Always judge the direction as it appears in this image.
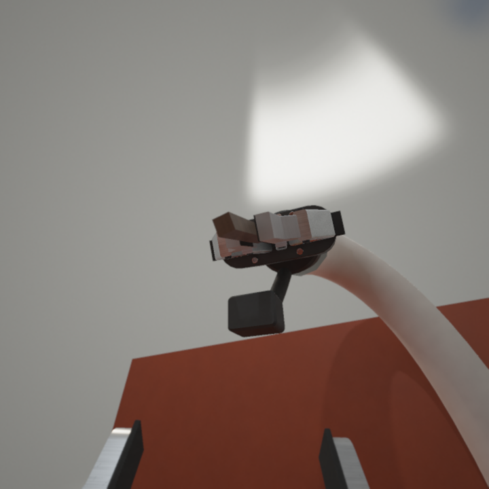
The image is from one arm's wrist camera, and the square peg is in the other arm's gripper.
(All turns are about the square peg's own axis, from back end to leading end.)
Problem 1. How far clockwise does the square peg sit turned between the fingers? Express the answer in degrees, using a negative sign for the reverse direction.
-11
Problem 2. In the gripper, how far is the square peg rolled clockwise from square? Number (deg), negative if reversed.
-11
